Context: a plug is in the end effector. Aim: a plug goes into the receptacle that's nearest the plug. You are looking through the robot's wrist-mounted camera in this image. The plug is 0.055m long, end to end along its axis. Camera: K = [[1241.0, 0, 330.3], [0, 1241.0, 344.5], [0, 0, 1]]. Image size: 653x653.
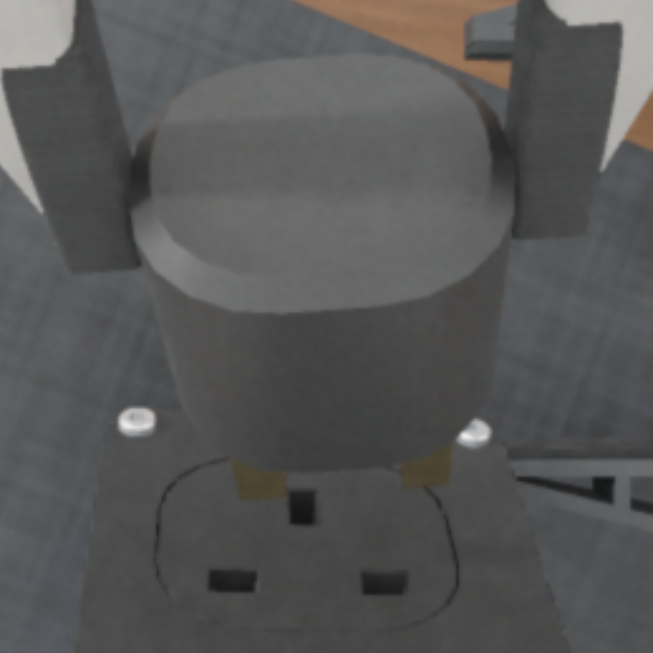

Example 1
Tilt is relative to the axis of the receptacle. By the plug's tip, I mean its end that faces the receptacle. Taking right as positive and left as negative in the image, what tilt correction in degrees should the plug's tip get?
-6°

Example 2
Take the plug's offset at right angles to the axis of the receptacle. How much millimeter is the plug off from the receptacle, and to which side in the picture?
2.9 mm to the right

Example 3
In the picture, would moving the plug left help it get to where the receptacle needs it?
Yes

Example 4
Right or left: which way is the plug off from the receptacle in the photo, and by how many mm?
Right, 2.9 mm

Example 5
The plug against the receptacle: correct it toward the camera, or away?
away

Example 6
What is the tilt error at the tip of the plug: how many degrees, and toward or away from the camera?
26° away from the camera
